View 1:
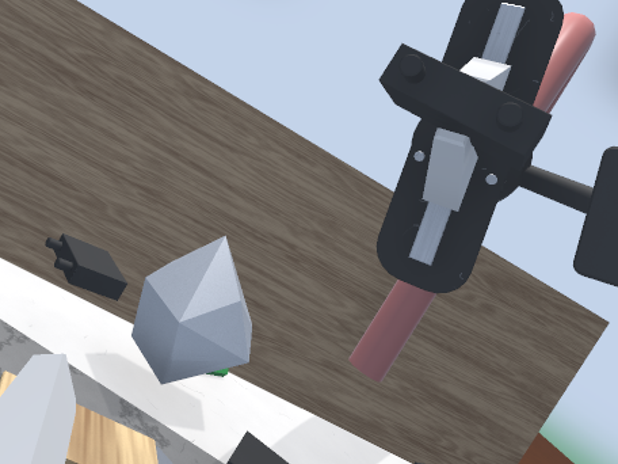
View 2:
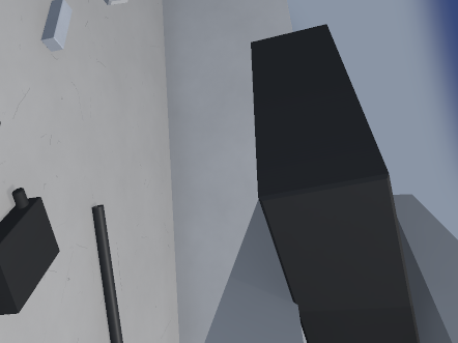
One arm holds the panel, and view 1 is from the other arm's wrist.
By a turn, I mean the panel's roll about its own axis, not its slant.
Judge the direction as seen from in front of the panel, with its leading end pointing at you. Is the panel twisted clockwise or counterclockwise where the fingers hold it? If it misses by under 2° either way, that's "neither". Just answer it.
Clockwise

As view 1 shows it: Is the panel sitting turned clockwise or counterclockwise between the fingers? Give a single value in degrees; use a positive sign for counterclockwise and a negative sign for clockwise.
-12

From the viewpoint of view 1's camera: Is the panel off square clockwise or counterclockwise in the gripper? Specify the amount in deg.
Clockwise, 12°

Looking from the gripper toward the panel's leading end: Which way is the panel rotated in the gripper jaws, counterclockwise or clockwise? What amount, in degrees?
Counterclockwise, 12°
